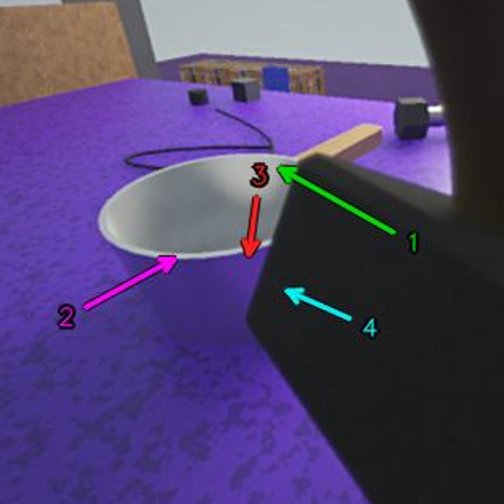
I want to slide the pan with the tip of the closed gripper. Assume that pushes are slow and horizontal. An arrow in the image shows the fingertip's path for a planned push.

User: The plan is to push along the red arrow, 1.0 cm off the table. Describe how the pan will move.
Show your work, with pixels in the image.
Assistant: The push goes from (256, 198) to (248, 254).
In the image, it goes mostly down.
The center of mass is at (244, 244). Projected to the push's height, it's at (248, 263).
The push's line passes through the center of mass.
Pushing down, through the center of mass, slides it with almost no turn.
Answer: It slides along with almost no turn.
